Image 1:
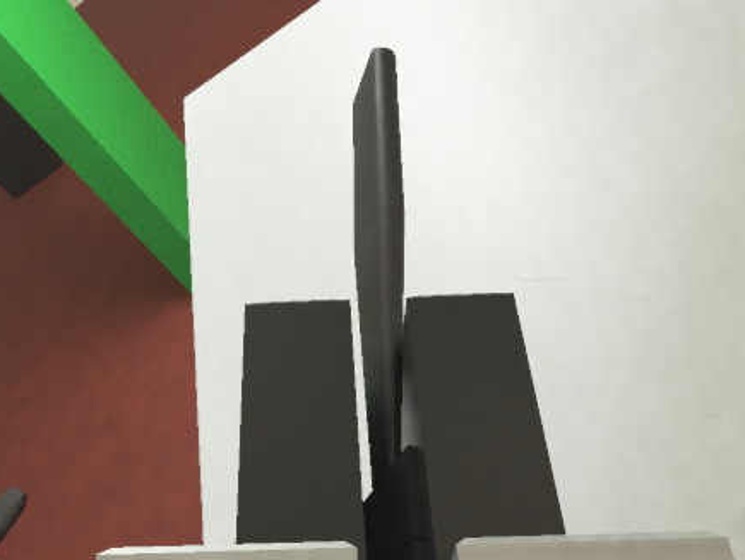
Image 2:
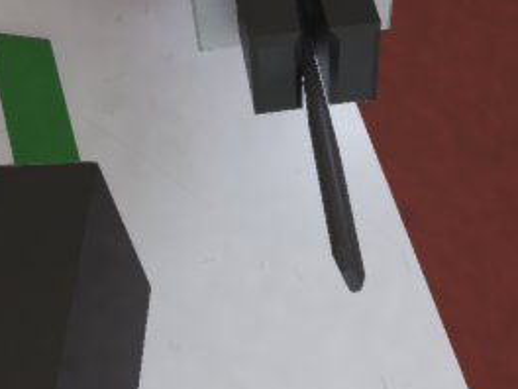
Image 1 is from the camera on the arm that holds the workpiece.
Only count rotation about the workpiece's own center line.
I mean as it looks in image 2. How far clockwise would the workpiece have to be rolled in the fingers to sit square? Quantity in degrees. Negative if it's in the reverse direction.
17
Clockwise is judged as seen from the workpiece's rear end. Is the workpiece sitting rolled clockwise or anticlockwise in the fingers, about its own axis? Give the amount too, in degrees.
Clockwise, 17 deg
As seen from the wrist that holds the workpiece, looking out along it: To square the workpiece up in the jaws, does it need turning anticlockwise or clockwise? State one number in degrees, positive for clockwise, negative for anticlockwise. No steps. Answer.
-17
